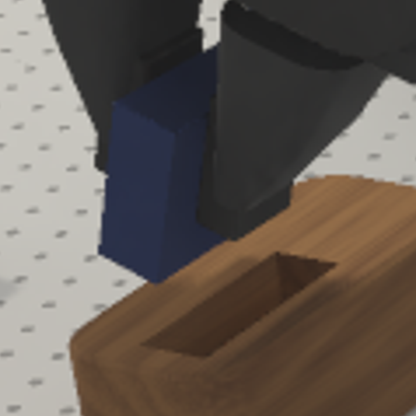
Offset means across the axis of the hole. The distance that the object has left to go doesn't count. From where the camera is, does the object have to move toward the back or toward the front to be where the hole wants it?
front
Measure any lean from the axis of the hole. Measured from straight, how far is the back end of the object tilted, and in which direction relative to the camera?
11°, toward the camera
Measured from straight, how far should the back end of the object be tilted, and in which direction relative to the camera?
11°, away from the camera
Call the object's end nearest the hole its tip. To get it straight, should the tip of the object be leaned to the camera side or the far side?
Lean it 11° to the camera side.
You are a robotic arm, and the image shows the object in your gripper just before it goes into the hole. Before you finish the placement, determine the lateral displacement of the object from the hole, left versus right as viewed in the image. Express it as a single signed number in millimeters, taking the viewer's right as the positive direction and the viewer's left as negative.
-6 mm
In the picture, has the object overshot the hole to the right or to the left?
It has overshot to the left.
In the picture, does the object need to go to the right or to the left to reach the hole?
It needs to go to the right.
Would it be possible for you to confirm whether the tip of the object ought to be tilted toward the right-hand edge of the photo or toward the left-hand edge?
It ought to be tilted toward the right-hand edge.
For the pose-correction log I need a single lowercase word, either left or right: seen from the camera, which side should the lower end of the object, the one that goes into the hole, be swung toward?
right
